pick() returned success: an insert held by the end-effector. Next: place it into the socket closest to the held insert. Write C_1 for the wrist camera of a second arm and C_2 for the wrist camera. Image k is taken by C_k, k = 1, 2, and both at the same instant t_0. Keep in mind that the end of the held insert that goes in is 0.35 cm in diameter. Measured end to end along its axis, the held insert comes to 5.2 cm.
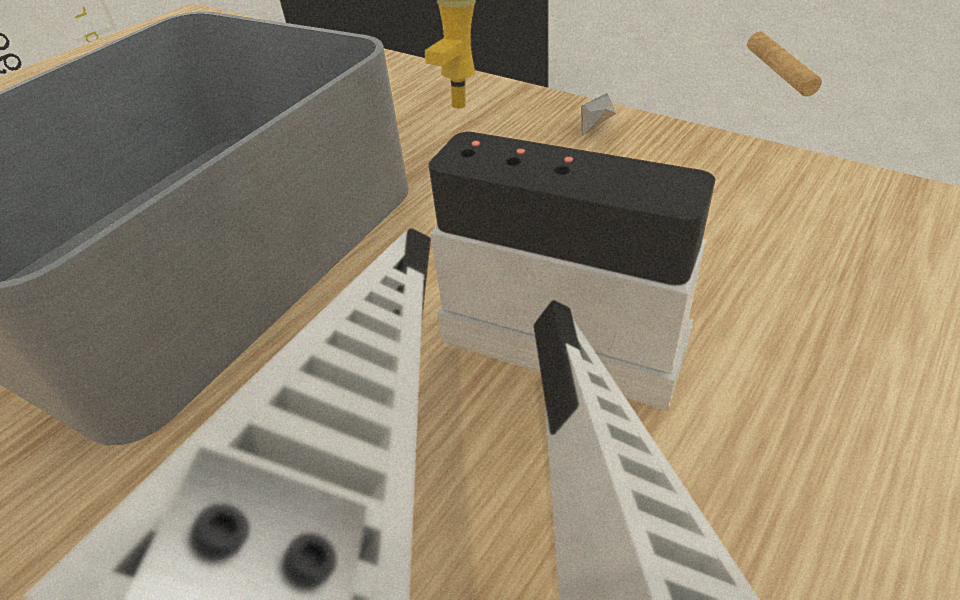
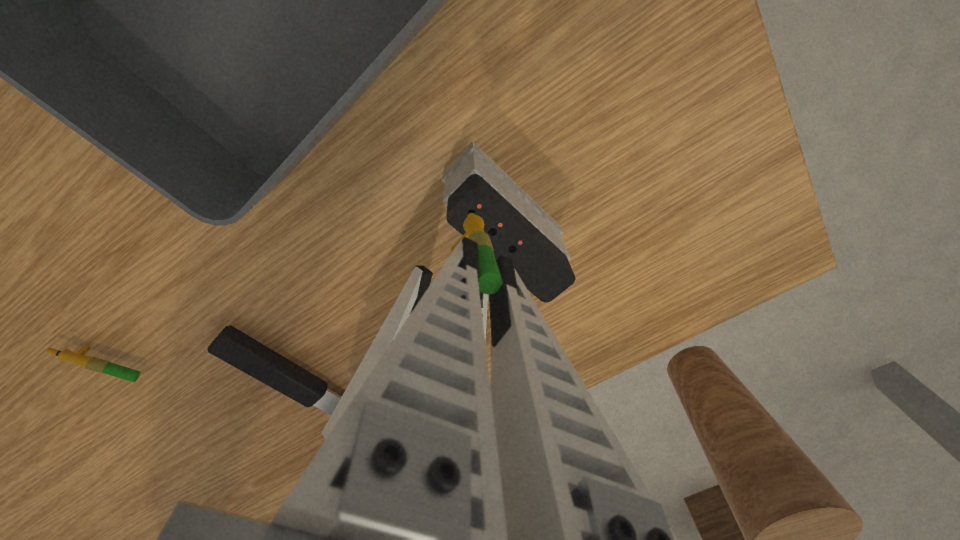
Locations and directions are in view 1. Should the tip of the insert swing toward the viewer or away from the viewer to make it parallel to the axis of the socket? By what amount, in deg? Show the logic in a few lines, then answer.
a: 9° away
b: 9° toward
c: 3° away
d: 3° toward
If it were straight, the insert would be seen about 64° from end-on
It's seen about 67° from end-on
Its rear end leans 67 - 64 = 3° away from the viewer, so its tip points toward the viewer
=> c
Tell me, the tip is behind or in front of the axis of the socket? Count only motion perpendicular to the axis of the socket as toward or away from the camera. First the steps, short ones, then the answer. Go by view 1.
View 1: tip at [458, 105], socket at [467, 153]
View 2: tip at [471, 216], socket at [471, 213]
Let g be the gap along the axis, d the offset away from view 1's camera, and s the offset to the right in view 1
s ≈ -1.1 mm
In view 1 it looks 11.6 mm out along the axis: 0.87 g + 0.5 d = 11.6
In view 2 it looks 1.3 mm out along the axis: 0.39 g - 0.88 d + 0.26 s = 1.3
Solving: g = 11.5 mm, d = 3.3 mm
=> behind
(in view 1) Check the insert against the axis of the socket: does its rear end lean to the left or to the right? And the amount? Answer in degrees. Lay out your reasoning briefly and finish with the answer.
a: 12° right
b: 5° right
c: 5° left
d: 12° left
Tip at [458, 105]
20 mm back along its center line: [456, 20]
If it were straight, that would be at [450, 22]
The difference has a component of 6.9 px to the right
At about 4.45 px/mm, that's 6.9 / 4.45 = 1.6 mm
Its rear end leans asin(1.6 / 20) = 5° that way, so its tip points to the left
=> b
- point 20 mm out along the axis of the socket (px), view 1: [460, 77]
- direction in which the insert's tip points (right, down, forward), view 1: [0.00, 0.76, 0.65]
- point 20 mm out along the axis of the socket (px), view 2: [472, 234]
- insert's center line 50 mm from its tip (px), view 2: [488, 279]
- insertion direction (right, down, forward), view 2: [-0.03, -0.51, 0.86]
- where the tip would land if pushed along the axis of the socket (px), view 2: [471, 205]
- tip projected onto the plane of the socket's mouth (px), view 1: [462, 147]
